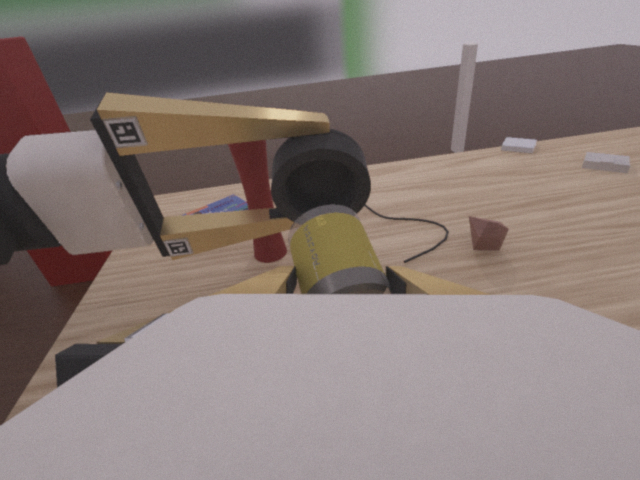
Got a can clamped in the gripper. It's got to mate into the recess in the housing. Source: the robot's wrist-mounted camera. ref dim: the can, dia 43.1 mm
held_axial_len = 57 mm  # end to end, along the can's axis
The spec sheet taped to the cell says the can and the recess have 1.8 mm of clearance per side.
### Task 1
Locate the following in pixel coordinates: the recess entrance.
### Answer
[321, 192]

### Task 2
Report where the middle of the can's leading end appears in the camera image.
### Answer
[323, 230]

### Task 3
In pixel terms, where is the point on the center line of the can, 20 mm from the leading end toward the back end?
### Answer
[332, 256]

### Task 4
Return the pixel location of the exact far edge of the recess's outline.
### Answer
[324, 218]

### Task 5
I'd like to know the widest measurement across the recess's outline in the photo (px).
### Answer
73

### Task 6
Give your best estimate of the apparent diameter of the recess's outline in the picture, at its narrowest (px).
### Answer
57

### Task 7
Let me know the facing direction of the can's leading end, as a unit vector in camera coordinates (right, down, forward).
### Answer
[-0.24, -0.72, 0.65]

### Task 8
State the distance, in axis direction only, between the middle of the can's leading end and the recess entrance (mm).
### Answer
32

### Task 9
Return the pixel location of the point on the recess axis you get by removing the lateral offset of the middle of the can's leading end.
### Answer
[325, 227]

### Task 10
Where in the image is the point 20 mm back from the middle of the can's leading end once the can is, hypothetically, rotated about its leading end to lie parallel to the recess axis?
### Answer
[326, 257]

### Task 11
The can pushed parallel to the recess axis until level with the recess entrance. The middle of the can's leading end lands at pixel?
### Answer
[320, 195]

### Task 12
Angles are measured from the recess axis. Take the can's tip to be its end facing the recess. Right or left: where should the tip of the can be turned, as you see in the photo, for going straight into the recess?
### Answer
right

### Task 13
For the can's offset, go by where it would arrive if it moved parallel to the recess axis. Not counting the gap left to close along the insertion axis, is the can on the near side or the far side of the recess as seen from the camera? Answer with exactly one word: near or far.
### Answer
far

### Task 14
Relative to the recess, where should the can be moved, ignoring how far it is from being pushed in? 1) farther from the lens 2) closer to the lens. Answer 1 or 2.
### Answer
2

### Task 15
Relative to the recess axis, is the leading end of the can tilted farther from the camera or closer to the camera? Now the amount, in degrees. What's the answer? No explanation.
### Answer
1.0 degrees closer

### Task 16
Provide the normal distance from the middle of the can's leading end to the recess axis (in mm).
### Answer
3
